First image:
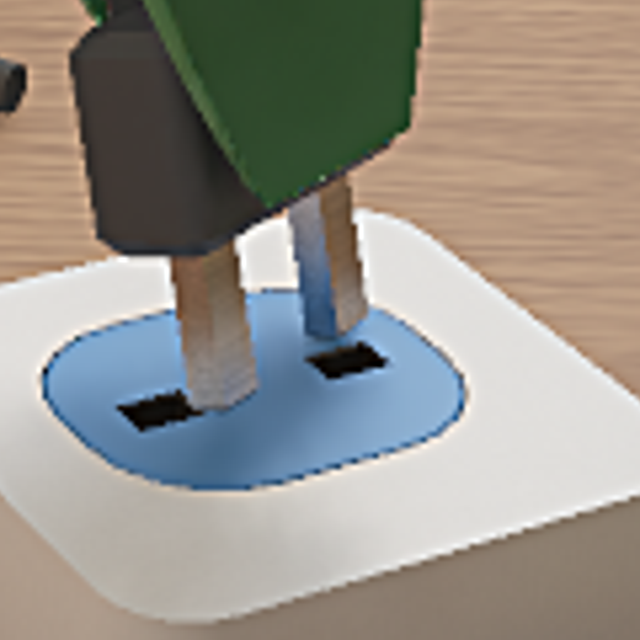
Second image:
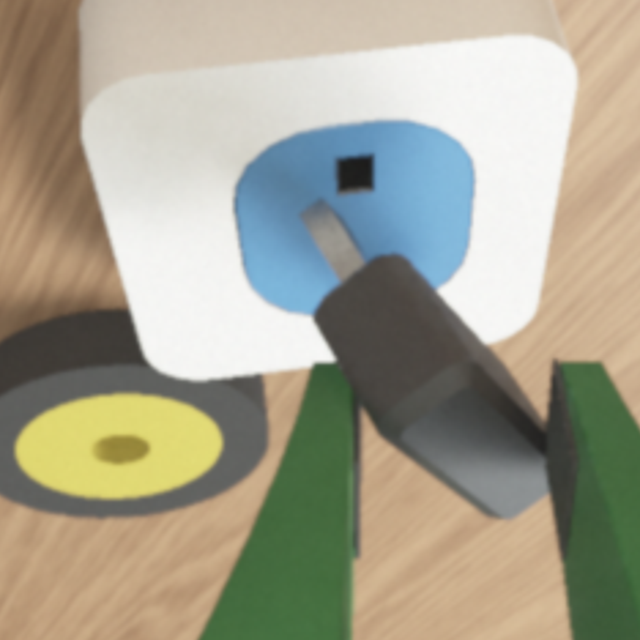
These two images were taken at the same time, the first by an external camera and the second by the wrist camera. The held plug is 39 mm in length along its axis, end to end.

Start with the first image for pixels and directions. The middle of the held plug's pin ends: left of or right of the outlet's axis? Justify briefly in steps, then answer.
Leading end at (283, 365), outlet at (255, 385)
Gap along the axis ≈ 1.7 mm
Pushed straight in, it lands at (282, 380)
Its miss has a component of 26.4 px right
Scale that way ≈ 10.0 px/mm
Offset = 26.4 / 10.0 = 2.6 mm
Final answer: Right
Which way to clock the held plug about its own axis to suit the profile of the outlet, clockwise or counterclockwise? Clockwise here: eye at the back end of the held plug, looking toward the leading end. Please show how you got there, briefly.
Across its leading end, its midline runs from (266, 364) to (300, 365)
Matched to the outlet, that would run from (273, 361) to (294, 368)
So it's rolled about 27° counterclockwise
Final answer: Clockwise
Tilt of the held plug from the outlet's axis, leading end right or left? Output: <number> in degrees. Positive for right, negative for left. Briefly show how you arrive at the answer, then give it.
Leading end at (283, 365)
10 mm back along its center line: (268, 268)
If it were straight, that would be at (290, 276)
The difference has a component of 22.5 px left
At about 10.06 px/mm, that's 22.5 / 10.06 = 2.2 mm
Its back end leans asin(2.2 / 10) = 13° that way, so its leading end points right
Final answer: 13
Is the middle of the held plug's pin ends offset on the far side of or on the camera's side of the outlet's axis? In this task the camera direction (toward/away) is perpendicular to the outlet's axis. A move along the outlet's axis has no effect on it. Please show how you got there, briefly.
The first image: leading end at (283, 365), outlet at (255, 385)
The second image: leading end at (356, 251), outlet at (356, 228)
Let g be the gap along the axis, d the offset away from the first image's camera, and s the offset to the right in the first image
s ≈ 2.6 mm
In the first image it looks 2.2 mm out along the axis: 0.86 g + 0.51 d = 2.2
In the second image it looks -0.6 mm across the axis (right is positive): 0.77 d - 0.64 s = -0.6
Solving: g = 1.7 mm, d = 1.4 mm
Final answer: Far side
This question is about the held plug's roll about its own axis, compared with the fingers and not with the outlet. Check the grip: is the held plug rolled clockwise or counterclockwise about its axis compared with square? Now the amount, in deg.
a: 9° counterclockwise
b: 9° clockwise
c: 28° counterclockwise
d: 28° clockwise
c
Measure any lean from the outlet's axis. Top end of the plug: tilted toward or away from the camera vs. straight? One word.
away
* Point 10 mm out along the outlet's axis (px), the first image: (262, 296)
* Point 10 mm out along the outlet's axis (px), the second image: (366, 284)
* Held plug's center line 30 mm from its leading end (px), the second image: (455, 405)
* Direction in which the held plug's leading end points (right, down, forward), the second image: [-0.44, -0.71, 0.55]
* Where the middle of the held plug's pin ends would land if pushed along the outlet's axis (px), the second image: (354, 241)
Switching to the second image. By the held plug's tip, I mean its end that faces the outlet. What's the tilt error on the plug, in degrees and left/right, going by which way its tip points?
18° left
